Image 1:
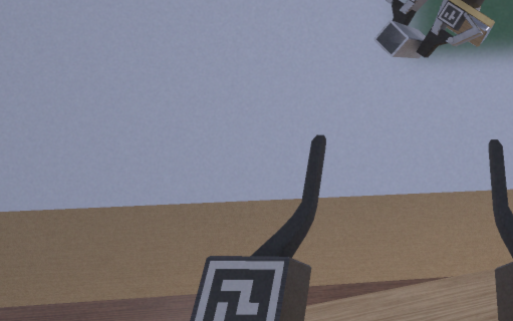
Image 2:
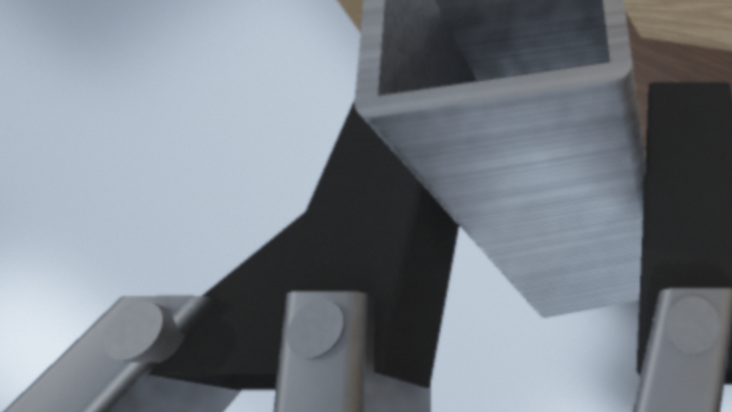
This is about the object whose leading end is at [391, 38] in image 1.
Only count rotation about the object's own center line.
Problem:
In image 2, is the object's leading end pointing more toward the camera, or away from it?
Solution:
Away
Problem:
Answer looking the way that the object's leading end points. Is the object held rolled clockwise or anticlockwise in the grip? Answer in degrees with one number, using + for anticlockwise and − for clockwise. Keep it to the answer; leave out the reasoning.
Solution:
10
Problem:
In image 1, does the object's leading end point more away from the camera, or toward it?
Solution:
Toward
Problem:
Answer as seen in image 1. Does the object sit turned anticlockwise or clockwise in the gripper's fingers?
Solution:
Clockwise
